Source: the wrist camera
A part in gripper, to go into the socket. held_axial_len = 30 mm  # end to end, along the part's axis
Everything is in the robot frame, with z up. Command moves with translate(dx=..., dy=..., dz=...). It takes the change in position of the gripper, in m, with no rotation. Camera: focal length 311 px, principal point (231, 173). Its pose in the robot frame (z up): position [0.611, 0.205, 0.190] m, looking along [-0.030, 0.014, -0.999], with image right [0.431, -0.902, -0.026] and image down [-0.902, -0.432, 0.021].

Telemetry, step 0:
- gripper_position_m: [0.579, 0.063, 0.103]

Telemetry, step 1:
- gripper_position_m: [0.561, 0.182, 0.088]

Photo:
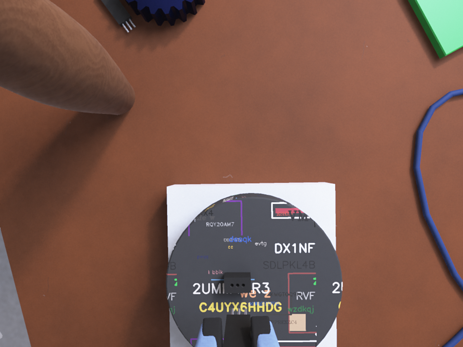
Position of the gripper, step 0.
[0.579, 0.063, 0.103]

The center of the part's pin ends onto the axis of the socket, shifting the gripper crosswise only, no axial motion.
translate(dx=0.001, dy=0.001, dz=0.000)

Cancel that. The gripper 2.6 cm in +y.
translate(dx=0.000, dy=0.026, dz=0.000)
